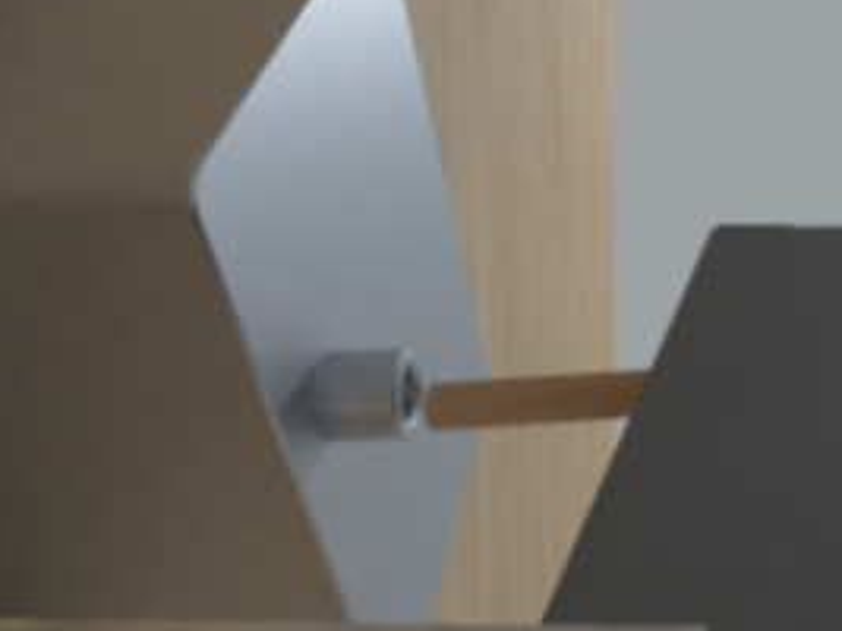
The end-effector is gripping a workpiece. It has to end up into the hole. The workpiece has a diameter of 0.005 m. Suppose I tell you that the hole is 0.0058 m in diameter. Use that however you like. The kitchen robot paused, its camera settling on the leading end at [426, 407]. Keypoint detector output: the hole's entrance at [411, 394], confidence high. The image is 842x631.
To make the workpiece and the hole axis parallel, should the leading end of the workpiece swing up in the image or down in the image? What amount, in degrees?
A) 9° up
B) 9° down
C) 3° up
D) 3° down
C

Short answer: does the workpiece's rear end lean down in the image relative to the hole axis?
no

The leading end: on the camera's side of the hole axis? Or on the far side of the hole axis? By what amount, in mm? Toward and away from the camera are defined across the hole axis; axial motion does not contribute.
camera's side, 2.5 mm

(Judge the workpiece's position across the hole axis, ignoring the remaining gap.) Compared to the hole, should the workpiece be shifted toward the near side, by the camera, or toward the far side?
Toward the far side, 2.5 mm.

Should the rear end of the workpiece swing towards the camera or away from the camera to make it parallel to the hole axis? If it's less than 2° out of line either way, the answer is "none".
towards

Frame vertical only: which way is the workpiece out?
Toward the bottom

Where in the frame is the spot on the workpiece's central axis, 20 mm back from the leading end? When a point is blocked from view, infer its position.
[629, 394]

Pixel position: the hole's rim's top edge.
[412, 365]

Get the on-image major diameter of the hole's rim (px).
56 px

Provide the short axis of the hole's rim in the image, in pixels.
18 px

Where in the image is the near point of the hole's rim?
[402, 394]

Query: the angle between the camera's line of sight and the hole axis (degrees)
73°

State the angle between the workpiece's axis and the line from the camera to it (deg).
79°

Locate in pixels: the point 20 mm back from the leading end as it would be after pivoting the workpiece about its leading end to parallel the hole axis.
[627, 402]

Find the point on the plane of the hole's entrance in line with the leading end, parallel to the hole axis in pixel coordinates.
[403, 408]

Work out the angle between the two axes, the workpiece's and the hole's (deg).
7°
